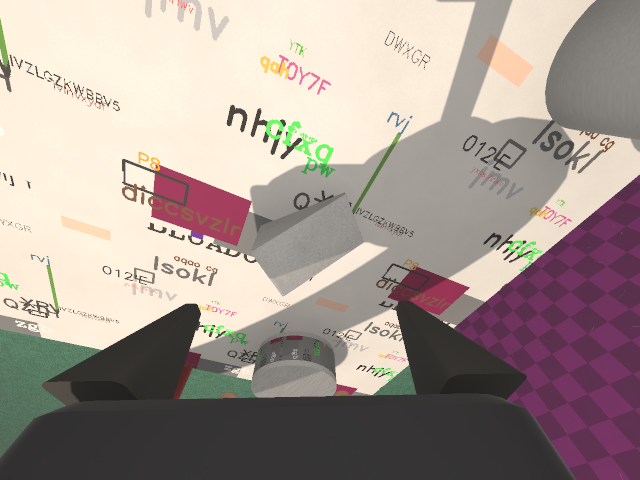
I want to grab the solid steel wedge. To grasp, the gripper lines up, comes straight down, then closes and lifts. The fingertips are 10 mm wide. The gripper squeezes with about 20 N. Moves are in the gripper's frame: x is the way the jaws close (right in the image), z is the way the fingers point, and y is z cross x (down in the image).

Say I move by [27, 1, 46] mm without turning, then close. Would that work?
No

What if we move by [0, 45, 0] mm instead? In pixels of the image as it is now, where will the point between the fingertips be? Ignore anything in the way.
[302, 355]

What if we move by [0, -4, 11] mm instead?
[299, 287]

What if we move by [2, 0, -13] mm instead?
[301, 327]

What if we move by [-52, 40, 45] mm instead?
[238, 297]
